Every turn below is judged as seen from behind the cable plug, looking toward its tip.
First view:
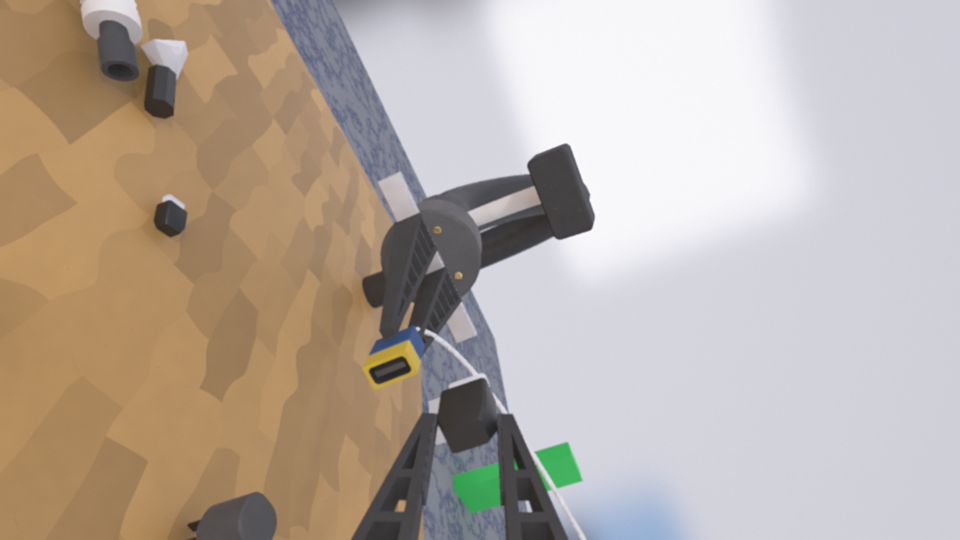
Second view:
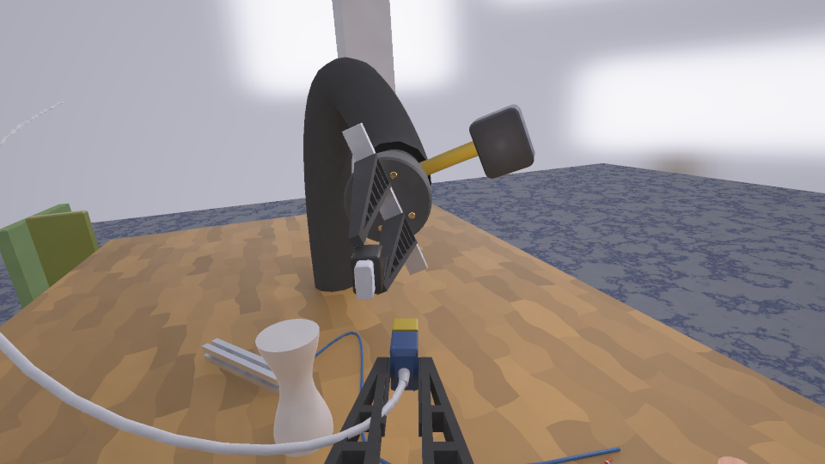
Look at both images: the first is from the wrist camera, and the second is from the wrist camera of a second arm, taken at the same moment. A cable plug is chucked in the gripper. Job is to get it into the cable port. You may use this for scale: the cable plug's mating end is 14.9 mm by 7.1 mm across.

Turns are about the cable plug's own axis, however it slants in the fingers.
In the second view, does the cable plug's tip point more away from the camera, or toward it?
Toward
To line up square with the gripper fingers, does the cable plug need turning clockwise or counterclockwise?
Clockwise
